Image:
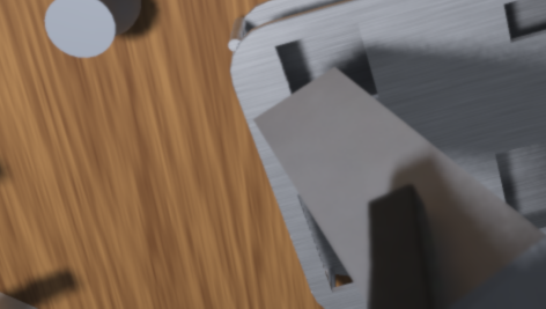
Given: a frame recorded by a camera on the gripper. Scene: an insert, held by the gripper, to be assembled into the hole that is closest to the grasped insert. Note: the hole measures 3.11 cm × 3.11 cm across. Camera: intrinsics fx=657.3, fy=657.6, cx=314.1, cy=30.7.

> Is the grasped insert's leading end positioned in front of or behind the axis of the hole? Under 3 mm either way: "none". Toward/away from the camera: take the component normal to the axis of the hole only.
none
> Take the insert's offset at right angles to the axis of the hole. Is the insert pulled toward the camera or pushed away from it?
pushed
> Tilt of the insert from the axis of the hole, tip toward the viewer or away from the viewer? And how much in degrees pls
9° away
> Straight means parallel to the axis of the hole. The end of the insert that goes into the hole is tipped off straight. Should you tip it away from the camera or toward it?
toward
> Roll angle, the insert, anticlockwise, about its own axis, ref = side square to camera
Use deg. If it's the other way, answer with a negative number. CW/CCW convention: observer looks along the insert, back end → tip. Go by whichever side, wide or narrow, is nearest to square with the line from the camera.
-9
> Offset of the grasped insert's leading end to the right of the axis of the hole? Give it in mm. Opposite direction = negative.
-6
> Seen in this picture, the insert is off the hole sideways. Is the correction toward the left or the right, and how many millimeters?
Toward the right, 6 mm
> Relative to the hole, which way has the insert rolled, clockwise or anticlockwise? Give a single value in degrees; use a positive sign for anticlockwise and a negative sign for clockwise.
+11
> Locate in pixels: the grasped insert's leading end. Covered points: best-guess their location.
(315, 129)
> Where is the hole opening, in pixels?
(327, 72)
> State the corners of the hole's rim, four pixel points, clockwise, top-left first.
(274, 46), (357, 23), (378, 97), (299, 118)
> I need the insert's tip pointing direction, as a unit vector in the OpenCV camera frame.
[-0.29, -0.21, 0.93]
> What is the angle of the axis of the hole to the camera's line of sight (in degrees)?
26
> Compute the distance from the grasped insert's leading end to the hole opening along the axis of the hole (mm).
38
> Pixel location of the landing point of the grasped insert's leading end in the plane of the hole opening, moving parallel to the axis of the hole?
(312, 75)
